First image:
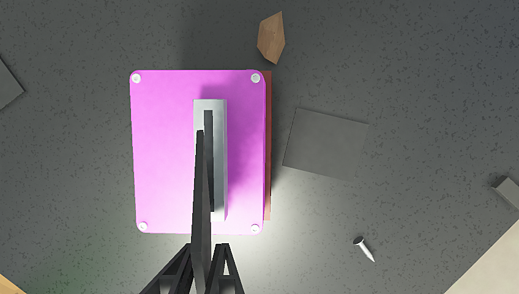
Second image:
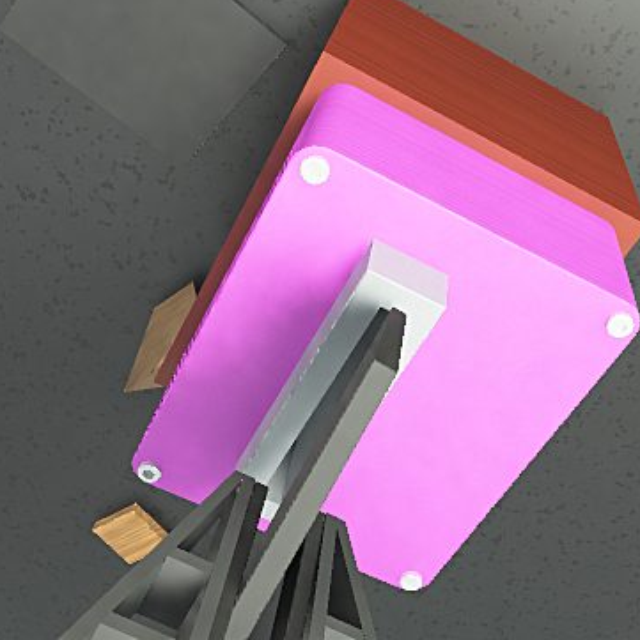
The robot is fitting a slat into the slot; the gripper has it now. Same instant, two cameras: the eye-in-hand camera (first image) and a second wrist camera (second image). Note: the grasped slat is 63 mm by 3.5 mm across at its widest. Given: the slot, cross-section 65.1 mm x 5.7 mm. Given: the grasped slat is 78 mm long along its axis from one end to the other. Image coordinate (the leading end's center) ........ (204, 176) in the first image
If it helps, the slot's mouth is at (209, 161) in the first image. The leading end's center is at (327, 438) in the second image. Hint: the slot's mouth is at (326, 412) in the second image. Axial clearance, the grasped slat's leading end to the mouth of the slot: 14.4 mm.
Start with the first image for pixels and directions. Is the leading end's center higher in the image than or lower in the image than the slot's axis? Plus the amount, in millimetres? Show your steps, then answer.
Leading end at (204, 176), slot at (209, 161)
Gap along the axis ≈ 14.4 mm
Pushed straight in, it lands at (209, 171)
Its miss has a component of 9.2 px toward the bottom of the picture
Scale that way ≈ 1.56 px/mm
Offset = 9.2 / 1.56 = 5.9 mm
Answer: 5.9 mm lower

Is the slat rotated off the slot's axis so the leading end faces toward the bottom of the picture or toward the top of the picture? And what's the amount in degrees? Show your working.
Leading end at (204, 176)
50 mm back along its center line: (203, 246)
If it were straight, that would be at (177, 202)
The difference has a component of 49.0 px toward the bottom of the picture
At about 2.2 px/mm, that's 49.0 / 2.2 = 22.3 mm
Its rear end leans asin(22.3 / 50) = 26° that way, so its leading end points toward the top of the picture
Answer: 26° up

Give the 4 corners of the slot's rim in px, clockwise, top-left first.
(203, 109), (212, 110), (214, 211), (205, 211)

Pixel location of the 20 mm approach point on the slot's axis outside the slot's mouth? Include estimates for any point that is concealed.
(201, 168)

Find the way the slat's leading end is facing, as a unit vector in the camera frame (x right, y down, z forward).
[-0.14, -0.55, 0.82]

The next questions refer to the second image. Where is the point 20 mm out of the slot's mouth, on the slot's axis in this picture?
(312, 475)

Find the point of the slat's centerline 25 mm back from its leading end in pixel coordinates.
(312, 470)

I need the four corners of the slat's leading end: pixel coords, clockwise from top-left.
(392, 306), (407, 314), (261, 571), (246, 563)

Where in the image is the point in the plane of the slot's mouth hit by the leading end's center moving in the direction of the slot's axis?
(336, 395)

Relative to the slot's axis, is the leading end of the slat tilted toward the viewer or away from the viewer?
away

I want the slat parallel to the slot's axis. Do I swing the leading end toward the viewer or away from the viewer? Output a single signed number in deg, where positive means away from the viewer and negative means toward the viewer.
-29

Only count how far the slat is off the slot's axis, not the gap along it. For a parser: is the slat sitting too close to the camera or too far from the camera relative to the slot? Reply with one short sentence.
It is too close to the camera.

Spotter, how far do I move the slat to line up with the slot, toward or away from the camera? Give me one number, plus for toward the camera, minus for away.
-5.7 mm
